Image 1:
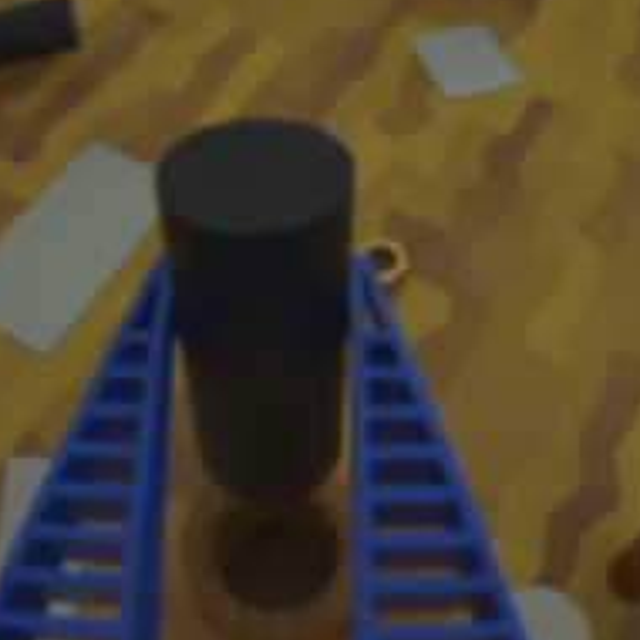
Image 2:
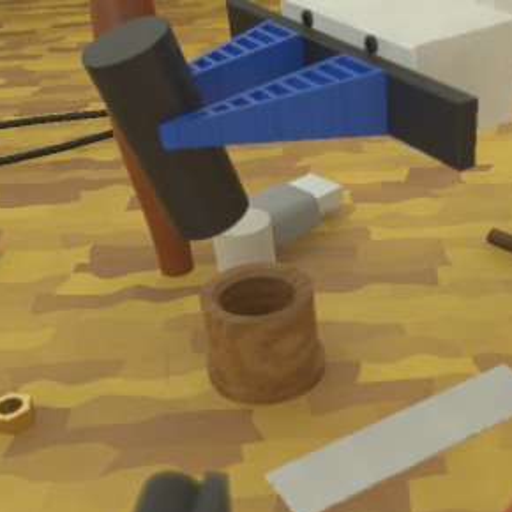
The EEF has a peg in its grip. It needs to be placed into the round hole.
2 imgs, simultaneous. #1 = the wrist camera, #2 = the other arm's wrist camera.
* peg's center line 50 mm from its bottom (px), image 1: x=255, y=193
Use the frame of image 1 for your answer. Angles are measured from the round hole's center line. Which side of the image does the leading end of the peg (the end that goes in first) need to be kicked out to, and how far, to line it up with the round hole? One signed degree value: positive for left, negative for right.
-4°
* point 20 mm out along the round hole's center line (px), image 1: x=268, y=520
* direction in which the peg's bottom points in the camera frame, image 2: [0.28, 0.62, 0.73]
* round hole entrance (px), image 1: x=275, y=546
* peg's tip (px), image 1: x=269, y=442
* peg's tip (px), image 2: x=211, y=214
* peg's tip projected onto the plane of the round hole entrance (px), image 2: x=226, y=301
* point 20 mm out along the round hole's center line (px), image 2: x=248, y=235
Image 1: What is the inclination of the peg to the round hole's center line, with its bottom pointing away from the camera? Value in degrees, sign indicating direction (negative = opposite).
-15
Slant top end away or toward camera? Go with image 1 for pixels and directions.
toward
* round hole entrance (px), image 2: x=256, y=291
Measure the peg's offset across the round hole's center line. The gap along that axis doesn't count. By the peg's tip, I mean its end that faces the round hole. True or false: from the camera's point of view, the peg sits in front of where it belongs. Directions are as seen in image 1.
False
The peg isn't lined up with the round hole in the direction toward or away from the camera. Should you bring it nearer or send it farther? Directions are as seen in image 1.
Nearer
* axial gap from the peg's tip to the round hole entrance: 30.4 mm
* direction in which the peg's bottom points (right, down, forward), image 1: [-0.01, 0.72, 0.70]
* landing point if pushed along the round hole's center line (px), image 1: x=279, y=495
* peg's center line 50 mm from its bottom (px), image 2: x=131, y=54
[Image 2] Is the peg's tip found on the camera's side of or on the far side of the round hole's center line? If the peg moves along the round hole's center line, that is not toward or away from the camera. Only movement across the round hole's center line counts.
camera's side
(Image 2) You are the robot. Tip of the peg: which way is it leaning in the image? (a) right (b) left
a
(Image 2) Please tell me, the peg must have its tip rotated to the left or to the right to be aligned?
To the left.
